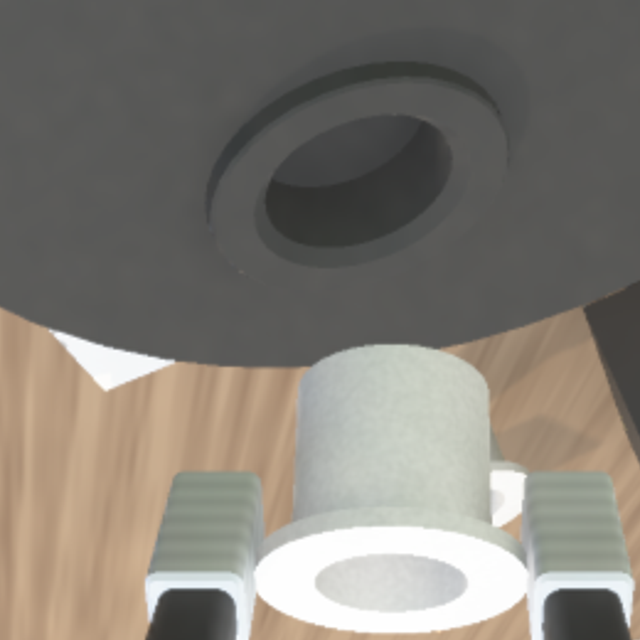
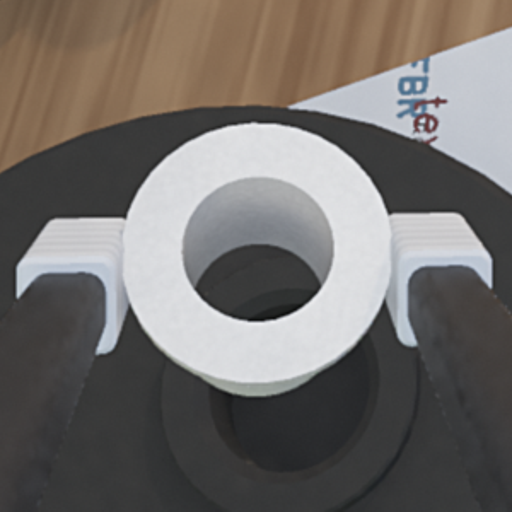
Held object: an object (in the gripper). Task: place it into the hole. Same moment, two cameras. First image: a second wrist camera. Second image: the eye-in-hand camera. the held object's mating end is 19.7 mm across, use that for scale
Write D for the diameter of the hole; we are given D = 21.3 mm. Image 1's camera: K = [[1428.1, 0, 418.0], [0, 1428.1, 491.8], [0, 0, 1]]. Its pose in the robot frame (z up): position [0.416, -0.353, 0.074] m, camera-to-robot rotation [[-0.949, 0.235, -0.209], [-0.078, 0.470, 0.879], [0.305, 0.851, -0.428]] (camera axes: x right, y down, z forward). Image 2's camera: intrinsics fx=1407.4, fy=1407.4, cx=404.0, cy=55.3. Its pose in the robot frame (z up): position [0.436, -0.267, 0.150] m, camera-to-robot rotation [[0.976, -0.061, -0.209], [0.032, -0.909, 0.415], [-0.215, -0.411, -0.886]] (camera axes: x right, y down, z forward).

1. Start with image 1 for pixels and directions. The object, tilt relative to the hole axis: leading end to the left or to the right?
right
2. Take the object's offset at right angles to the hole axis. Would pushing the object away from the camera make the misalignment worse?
Yes
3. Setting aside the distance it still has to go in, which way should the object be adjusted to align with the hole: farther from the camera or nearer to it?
Nearer
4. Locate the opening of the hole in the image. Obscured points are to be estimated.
(364, 195)
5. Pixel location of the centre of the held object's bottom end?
(393, 395)
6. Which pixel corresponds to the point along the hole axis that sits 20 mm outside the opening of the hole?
(420, 344)
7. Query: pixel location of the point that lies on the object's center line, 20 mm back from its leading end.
(391, 573)
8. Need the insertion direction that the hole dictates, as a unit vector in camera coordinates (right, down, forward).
[-0.30, -0.85, 0.43]
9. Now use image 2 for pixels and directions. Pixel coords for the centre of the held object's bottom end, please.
(258, 307)
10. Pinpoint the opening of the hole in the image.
(284, 383)
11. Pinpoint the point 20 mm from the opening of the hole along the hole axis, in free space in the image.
(233, 347)
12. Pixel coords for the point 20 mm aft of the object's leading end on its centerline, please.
(258, 251)
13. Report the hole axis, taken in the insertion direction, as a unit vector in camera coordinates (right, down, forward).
[0.22, 0.41, 0.89]
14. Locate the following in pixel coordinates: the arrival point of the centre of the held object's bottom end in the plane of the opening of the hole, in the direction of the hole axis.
(314, 353)
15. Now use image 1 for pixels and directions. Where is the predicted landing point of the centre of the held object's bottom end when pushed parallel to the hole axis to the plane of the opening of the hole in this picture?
(331, 223)
